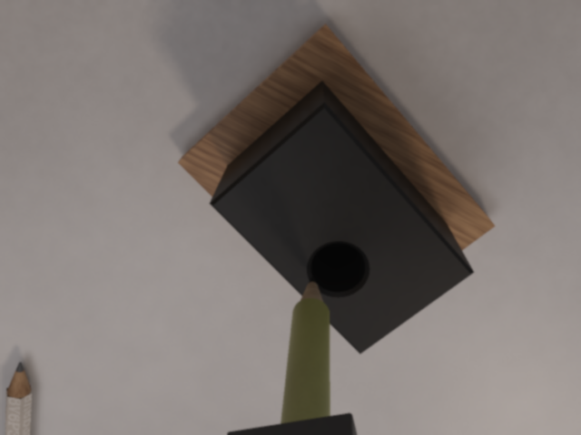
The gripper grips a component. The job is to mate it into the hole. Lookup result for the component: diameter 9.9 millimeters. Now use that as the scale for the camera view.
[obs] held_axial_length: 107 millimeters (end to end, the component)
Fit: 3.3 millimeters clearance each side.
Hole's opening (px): [338, 269]
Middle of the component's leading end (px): [312, 278]
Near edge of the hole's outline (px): [337, 244]
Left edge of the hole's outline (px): [310, 270]
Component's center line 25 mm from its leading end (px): [310, 321]
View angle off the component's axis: 27°
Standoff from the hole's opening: 2 mm
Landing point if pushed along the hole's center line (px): [312, 275]

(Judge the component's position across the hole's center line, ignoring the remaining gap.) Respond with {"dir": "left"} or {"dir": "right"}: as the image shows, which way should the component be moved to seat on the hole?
{"dir": "right"}

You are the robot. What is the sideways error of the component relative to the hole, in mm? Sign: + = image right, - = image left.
-8 mm

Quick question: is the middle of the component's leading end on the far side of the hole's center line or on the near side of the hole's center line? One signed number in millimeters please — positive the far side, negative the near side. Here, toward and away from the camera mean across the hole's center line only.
2

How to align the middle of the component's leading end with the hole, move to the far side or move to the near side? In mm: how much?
2 mm to the near side

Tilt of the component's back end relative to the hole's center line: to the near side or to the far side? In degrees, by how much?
0°
